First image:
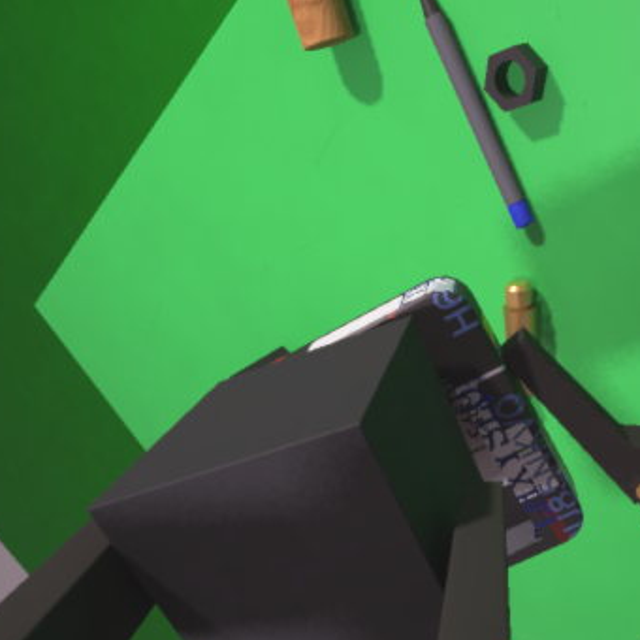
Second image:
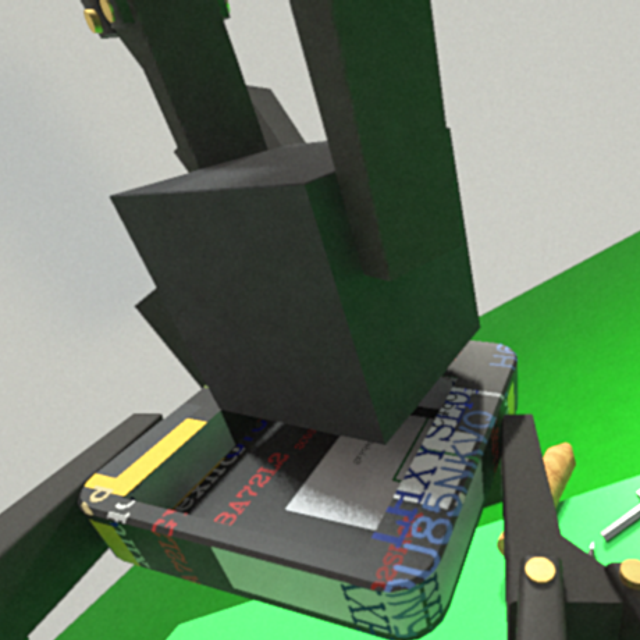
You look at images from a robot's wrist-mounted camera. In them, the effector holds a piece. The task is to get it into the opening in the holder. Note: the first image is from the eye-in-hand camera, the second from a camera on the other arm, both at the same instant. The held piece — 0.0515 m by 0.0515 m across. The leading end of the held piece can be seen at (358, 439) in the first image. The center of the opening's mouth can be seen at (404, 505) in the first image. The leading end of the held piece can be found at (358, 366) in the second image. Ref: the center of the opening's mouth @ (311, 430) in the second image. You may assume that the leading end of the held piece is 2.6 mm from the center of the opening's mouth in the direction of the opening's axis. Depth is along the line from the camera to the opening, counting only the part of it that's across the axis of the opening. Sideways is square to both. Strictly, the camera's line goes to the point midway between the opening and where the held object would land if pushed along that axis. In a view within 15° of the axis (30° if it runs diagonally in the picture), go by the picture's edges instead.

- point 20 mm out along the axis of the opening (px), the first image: (397, 550)
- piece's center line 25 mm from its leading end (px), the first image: (332, 494)
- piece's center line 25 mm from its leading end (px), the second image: (332, 282)
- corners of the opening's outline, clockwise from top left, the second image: (121, 497), (282, 355), (458, 377), (360, 557)
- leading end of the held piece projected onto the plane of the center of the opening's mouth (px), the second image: (360, 374)
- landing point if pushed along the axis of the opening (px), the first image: (360, 435)
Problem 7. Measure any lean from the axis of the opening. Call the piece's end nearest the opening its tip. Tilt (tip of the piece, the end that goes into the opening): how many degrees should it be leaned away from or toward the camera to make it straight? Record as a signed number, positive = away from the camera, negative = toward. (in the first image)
3°
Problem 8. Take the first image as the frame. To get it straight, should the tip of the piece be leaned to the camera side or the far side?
Lean it 3° to the far side.
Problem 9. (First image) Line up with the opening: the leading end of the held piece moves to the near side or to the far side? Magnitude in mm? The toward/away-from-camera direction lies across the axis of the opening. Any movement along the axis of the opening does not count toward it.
18 mm to the far side
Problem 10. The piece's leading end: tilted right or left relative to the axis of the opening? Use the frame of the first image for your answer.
right
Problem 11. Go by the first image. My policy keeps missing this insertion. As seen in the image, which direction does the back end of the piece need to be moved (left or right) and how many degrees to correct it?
Right, 4 degrees
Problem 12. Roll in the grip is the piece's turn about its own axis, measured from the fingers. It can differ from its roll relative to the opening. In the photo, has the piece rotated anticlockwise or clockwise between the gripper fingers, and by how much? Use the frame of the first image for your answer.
It has rotated 18° anticlockwise between the fingers.
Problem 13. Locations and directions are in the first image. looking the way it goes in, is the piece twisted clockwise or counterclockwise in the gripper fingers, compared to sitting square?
counterclockwise
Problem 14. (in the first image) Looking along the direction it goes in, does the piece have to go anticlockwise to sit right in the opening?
Yes
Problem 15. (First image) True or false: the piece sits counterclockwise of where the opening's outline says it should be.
False.
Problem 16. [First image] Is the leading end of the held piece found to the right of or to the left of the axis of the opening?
left
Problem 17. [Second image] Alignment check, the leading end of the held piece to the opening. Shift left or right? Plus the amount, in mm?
15 mm left
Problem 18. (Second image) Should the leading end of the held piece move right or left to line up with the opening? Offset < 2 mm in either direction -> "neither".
left
